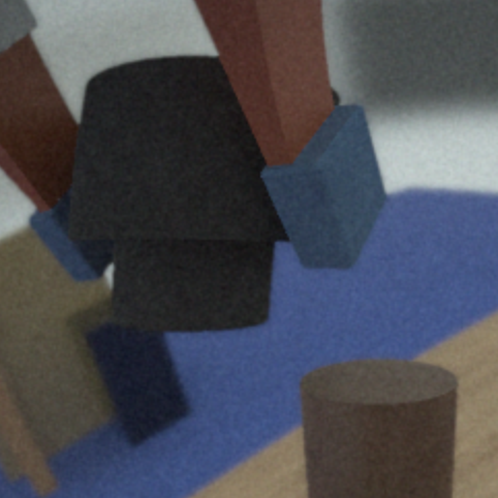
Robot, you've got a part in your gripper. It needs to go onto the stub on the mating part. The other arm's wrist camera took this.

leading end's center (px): [190, 318]
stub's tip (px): [378, 378]
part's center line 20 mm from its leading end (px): [200, 182]
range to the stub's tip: 6.6 cm
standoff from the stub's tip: 5.8 mm
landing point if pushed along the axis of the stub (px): [193, 356]
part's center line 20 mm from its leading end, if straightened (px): [183, 183]

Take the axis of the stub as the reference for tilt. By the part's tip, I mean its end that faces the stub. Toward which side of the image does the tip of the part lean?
Left

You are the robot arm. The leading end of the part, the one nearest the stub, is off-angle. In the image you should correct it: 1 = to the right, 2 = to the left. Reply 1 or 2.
1

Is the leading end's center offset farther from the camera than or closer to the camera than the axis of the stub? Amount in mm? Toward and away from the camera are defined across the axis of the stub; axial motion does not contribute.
19.7 mm farther

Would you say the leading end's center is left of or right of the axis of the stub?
left

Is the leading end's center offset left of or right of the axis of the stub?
left
